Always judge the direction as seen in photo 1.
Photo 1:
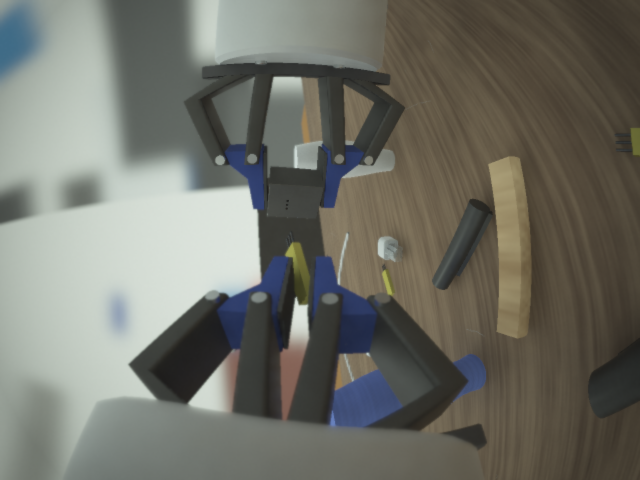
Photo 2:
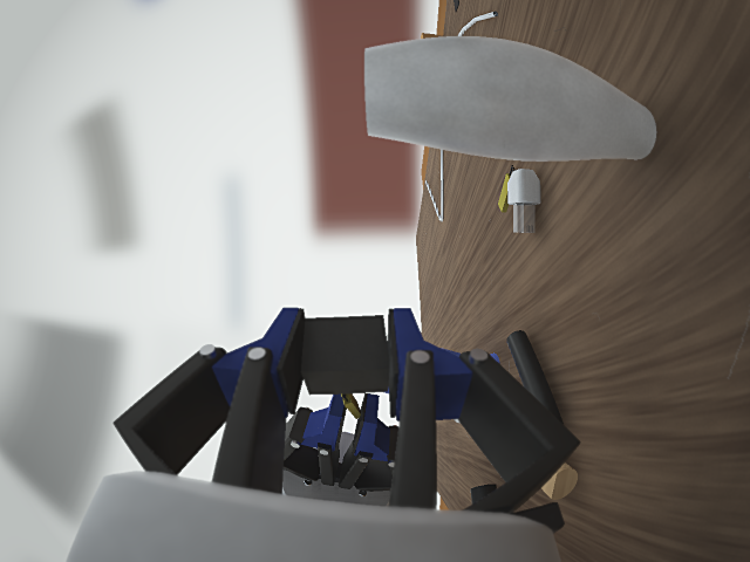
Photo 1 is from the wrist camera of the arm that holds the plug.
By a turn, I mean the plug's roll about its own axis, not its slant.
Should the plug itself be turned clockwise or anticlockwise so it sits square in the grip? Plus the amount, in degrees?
28° anticlockwise
